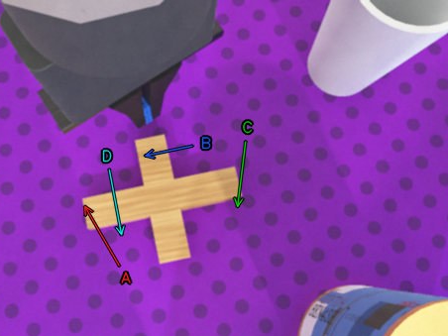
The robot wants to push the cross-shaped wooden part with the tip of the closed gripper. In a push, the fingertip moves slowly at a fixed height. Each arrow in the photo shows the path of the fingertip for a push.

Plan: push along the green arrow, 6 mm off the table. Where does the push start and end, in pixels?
From [245, 141] to [237, 206]

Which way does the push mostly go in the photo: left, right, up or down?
down

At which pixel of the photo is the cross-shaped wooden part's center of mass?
[162, 198]

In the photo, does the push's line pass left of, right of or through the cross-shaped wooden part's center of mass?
Right of it

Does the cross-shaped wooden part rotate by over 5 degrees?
Yes
